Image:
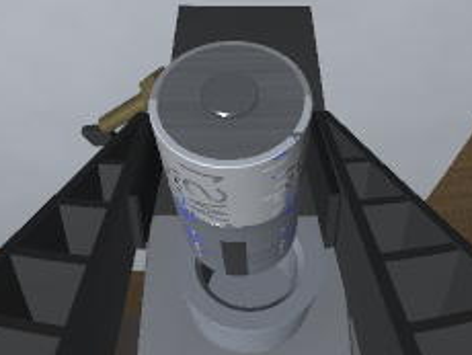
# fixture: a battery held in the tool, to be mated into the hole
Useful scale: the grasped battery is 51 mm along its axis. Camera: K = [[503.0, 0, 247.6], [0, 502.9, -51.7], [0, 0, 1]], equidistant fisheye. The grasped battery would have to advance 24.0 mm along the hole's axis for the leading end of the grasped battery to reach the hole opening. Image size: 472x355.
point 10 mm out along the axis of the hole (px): x=250, y=249
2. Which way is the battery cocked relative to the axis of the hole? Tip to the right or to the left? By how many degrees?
right, 1.5°
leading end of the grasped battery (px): x=240, y=226
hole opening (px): x=249, y=261
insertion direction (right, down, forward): [0.00, 0.81, 0.58]
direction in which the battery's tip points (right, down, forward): [0.02, 0.82, 0.56]
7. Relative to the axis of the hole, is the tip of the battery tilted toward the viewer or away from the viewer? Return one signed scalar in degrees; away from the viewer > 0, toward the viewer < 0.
-1.1
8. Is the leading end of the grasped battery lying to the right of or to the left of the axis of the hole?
left
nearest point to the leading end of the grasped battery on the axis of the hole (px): x=250, y=229
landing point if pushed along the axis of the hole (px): x=241, y=258
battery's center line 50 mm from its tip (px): x=230, y=96
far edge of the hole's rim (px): x=249, y=219
